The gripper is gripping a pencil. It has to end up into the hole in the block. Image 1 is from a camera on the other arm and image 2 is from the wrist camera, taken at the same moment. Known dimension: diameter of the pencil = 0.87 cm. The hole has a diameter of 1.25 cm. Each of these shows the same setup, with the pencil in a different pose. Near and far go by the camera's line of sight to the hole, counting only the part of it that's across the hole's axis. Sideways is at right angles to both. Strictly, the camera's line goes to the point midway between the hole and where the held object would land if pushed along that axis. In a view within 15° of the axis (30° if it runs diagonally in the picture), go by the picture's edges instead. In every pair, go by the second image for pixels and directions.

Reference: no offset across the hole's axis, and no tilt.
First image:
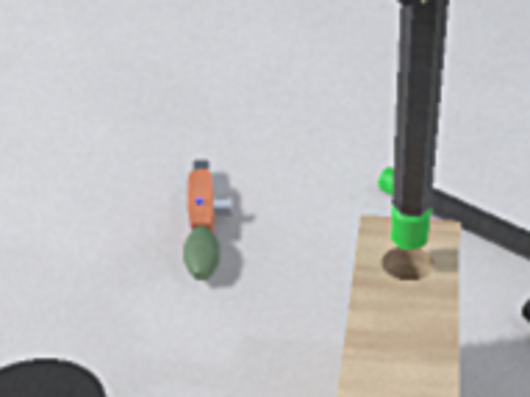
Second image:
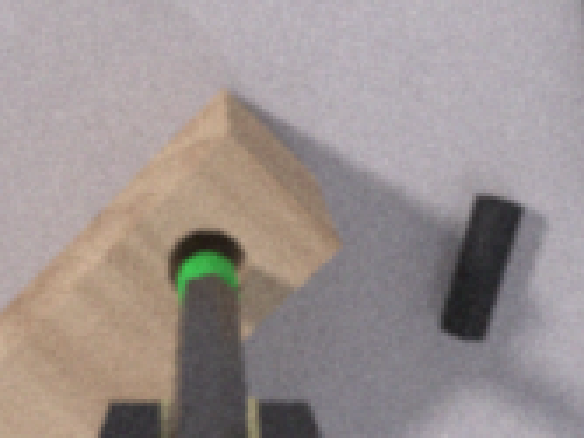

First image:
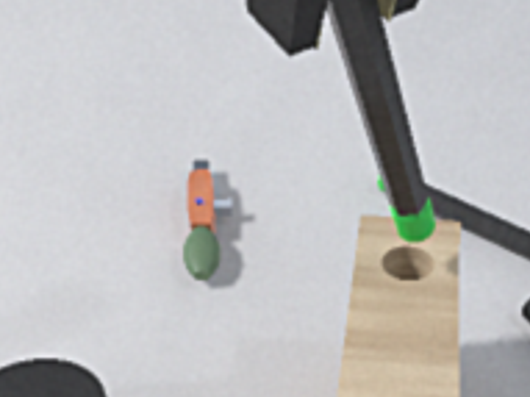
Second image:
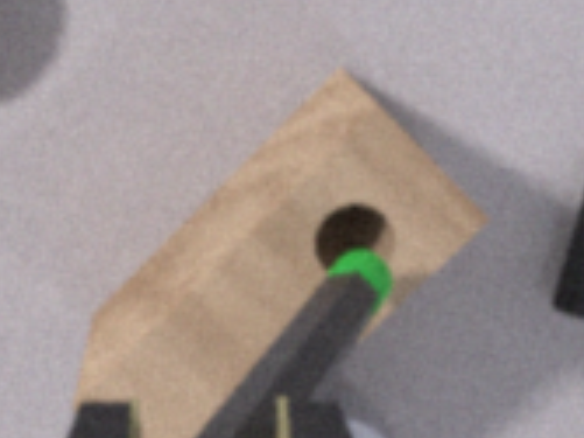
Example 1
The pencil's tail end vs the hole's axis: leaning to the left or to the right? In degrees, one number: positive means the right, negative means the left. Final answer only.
-18
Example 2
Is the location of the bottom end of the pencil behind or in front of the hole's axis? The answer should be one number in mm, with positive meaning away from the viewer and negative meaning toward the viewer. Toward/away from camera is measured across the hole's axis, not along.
2.0
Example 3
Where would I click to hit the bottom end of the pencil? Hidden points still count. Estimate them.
(364, 277)
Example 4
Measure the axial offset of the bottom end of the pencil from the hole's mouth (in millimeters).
11.0
